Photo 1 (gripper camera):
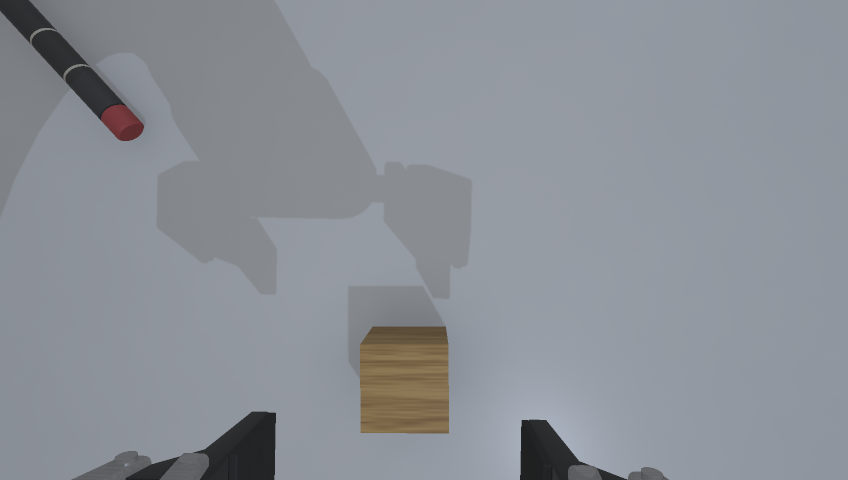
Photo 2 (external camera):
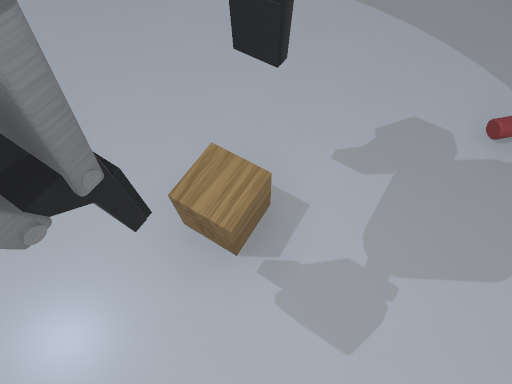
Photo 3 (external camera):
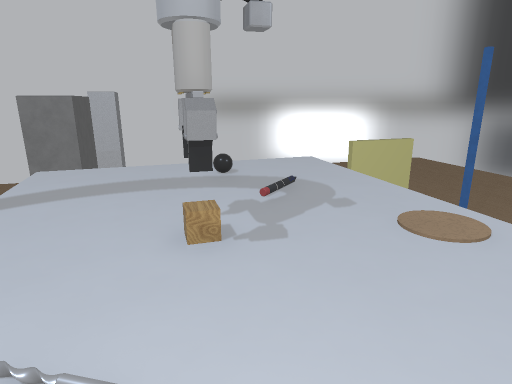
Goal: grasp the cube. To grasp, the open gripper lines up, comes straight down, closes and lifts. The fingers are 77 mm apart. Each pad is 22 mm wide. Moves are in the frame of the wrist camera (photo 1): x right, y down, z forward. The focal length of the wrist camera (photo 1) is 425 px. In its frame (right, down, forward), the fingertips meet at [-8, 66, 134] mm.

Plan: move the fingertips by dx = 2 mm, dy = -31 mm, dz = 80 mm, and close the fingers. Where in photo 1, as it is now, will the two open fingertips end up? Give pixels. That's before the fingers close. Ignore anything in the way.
[335, 308] and [489, 312]

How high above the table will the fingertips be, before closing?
8 mm

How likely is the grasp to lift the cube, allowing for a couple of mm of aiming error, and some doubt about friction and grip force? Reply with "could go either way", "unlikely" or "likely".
could go either way

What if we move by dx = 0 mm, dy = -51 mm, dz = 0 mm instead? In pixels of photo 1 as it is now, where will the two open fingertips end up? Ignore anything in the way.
[275, 286] and [520, 291]

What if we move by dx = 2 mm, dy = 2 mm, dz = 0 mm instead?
[282, 454] and [527, 461]

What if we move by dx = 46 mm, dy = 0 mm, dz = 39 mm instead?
[422, 400] and [613, 406]

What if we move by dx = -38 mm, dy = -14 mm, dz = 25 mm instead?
[197, 377] and [402, 383]

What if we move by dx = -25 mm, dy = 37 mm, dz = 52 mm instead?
[260, 473] and [435, 478]

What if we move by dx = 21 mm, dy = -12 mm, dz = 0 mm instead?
[343, 408] and [588, 415]

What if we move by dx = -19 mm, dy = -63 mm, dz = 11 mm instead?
[231, 248] and [456, 252]
